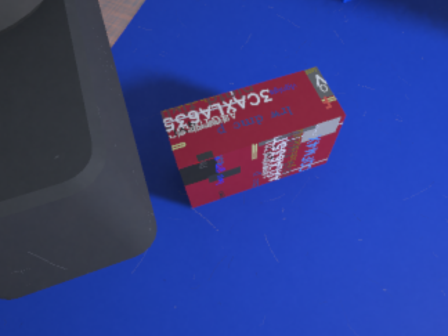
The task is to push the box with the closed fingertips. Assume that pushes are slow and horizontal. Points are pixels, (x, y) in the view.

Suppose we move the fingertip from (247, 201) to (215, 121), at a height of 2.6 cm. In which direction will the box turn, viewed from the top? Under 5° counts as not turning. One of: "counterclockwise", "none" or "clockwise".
clockwise
